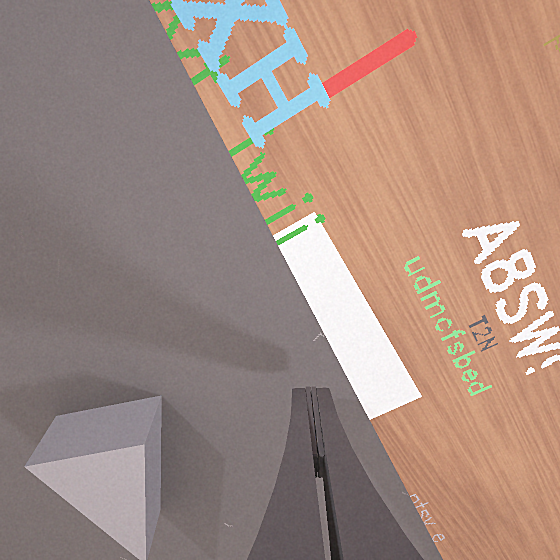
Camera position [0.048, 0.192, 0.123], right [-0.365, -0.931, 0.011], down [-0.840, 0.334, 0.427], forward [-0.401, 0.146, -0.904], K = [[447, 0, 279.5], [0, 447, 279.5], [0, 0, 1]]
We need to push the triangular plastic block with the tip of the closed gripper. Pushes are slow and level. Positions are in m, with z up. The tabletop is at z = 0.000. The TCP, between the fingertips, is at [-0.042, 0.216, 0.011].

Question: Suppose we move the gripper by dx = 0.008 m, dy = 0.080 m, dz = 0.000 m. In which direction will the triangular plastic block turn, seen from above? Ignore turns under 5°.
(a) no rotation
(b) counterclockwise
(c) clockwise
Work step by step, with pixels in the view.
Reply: The push goes from [310, 396] to [75, 450].
In the view, it goes mostly left.
The center of mass is at [117, 468].
The push's line passes above the center of mass.
Pushing left, above the center of mass, turns it counterclockwise.
Answer: b
